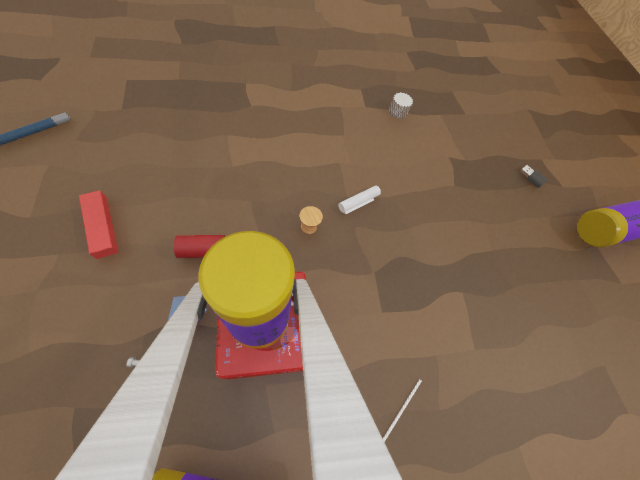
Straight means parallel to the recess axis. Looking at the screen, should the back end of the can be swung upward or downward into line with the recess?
downward

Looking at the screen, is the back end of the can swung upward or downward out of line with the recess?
upward

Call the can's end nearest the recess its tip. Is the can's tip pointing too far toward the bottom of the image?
Yes

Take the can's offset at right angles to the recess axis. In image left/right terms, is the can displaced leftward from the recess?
Yes

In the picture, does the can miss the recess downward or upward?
It misses downward in the picture.

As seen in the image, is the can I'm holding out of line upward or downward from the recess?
downward

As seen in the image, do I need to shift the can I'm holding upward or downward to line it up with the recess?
upward
